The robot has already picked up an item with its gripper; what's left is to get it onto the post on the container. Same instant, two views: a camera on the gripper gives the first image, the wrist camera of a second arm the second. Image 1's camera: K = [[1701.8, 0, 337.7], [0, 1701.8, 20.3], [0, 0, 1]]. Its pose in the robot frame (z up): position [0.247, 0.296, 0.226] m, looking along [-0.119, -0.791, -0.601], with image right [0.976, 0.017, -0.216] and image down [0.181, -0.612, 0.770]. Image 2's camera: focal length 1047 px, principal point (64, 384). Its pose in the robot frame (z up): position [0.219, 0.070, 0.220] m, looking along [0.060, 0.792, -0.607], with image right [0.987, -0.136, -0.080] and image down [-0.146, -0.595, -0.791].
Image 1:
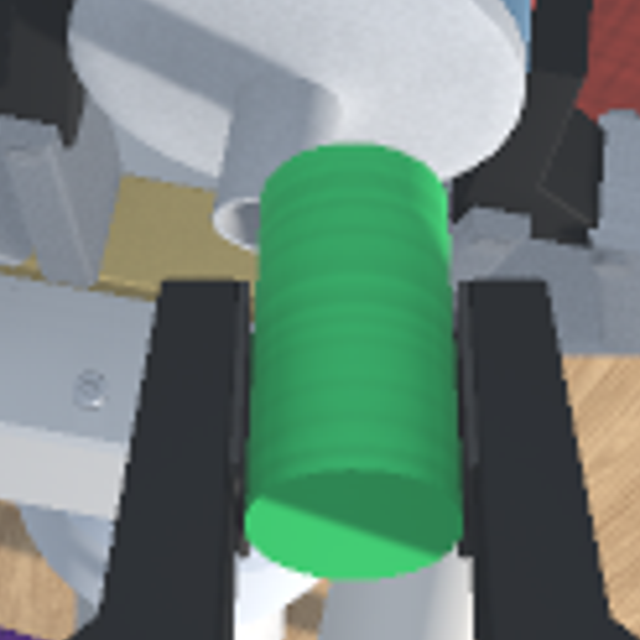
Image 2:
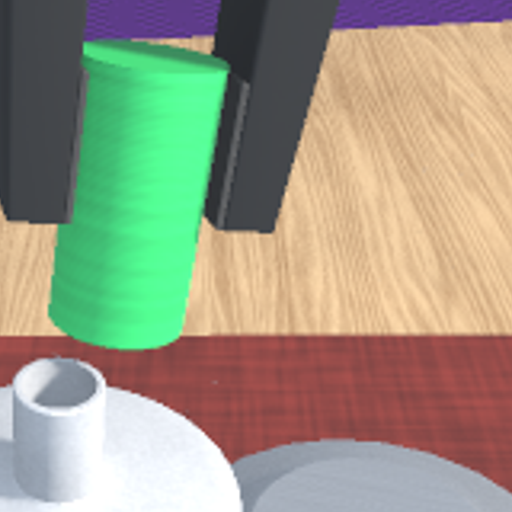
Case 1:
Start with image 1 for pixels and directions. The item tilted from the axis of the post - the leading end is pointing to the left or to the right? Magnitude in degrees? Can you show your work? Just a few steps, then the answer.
Leading end at (353, 201)
30 mm back along its center line: (353, 521)
If it were straight, that would be at (304, 544)
The difference has a component of 43.3 px to the right
At about 13.51 px/mm, that's 43.3 / 13.51 = 3.2 mm
Its rear end leans asin(3.2 / 30) = 6° that way, so its leading end points to the left
Answer: left, 6°
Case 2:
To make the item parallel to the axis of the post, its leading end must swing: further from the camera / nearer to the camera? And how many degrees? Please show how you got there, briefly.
If it were straight, the item would be seen about 60° from end-on
It's seen about 51° from end-on
Its rear end leans 60 - 51 = 9° nearer to the camera, so its leading end points further from the camera
Answer: nearer, 9°
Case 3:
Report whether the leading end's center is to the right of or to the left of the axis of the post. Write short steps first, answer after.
Leading end at (353, 201), post at (267, 227)
Gap along the axis ≈ 1.7 mm
Pushed straight on, it lands at (355, 185)
Its miss has a component of 80.4 px to the right
Scale that way ≈ 11.31 px/mm
Offset = 80.4 / 11.31 = 7.1 mm
Answer: right
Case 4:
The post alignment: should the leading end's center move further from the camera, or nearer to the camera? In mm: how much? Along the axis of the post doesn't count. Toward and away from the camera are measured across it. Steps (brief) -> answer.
Image 1: leading end at (353, 201), post at (267, 227)
Image 2: leading end at (114, 320), post at (59, 384)
Let g be the gap along the axis, d the offset away from image 1's camera, and s the offset to the right in image 1
s ≈ 7.1 mm
In image 1 it looks -3.4 mm out along the axis: 0.87 g + 0.49 d - 0.01 s = -3.4
In image 2 it looks 7.6 mm out along the axis: 0.79 g - 0.61 d + 0.04 s = 7.6
Solving: g = 1.7 mm, d = -9.8 mm
Answer: further, 9.8 mm
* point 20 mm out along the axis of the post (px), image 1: (230, 434)
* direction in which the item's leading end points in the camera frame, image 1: [0.01, -0.70, 0.71]
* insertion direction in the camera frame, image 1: [0.13, -0.80, 0.59]
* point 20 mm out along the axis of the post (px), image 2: (60, 226)
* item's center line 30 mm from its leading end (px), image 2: (152, 61)
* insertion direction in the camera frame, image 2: [-0.01, 0.79, 0.62]
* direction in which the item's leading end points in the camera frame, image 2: [-0.11, 0.88, 0.47]
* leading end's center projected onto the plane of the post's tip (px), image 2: (114, 332)
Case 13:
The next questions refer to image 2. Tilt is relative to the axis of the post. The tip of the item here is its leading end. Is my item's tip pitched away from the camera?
No.
